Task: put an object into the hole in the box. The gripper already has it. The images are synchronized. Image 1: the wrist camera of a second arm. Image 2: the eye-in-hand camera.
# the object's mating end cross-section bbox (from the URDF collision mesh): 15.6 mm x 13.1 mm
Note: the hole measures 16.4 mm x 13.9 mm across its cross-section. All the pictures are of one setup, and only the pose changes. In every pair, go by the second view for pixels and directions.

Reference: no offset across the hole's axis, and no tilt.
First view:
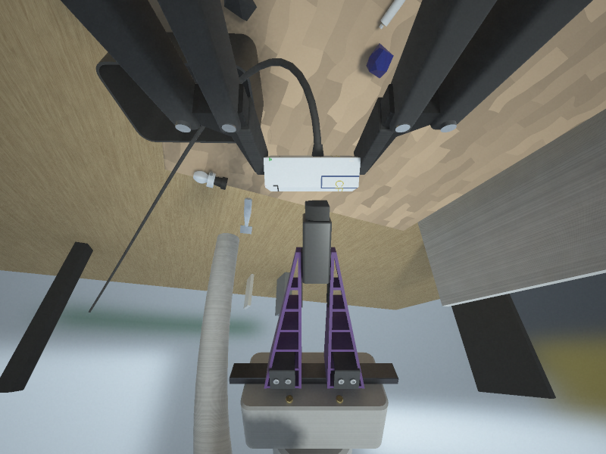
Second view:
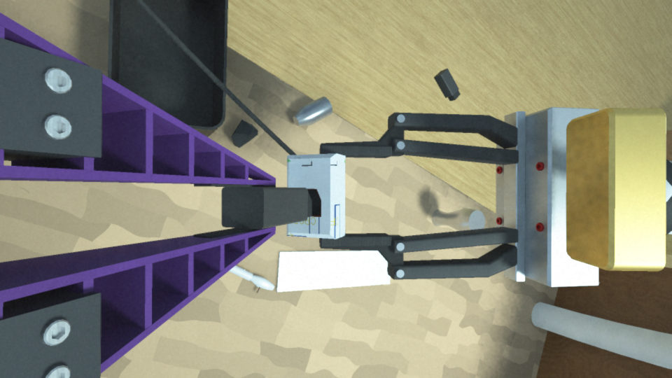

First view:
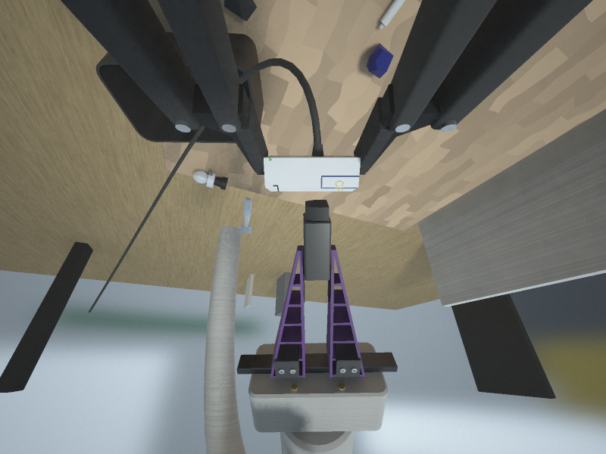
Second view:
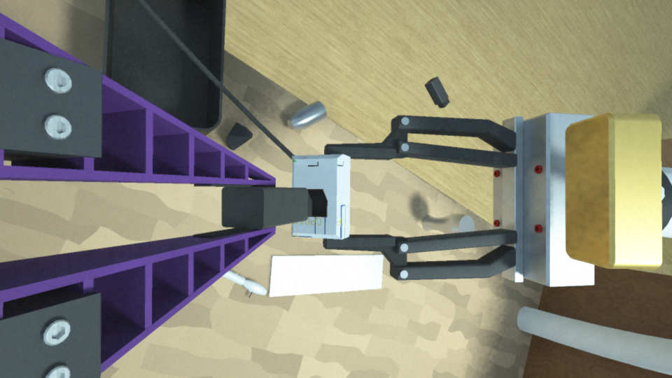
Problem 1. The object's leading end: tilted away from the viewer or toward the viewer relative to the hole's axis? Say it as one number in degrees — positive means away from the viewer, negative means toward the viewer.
-3
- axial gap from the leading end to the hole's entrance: 10.2 mm
